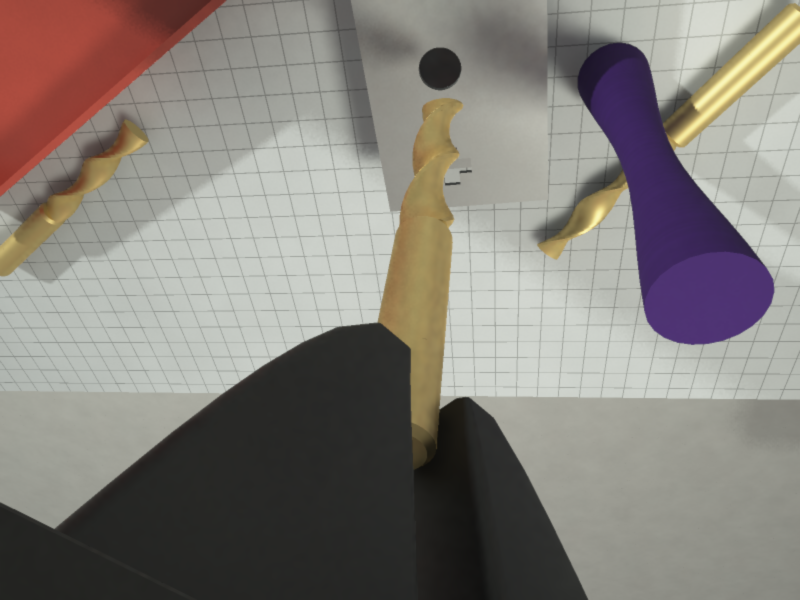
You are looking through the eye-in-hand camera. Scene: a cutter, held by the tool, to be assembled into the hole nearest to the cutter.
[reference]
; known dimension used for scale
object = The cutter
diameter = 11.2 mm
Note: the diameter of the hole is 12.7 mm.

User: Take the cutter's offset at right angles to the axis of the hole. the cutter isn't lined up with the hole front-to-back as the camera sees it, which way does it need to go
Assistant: forward, toward the camera

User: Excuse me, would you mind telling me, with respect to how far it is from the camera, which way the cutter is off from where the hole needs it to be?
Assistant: Too far from the camera

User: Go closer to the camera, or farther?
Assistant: Closer.

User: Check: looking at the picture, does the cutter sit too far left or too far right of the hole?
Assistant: Too far right

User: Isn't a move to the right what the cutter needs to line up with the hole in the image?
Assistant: No

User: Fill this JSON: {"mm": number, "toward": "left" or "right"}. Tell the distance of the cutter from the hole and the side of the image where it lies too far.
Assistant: {"mm": 2, "toward": "right"}
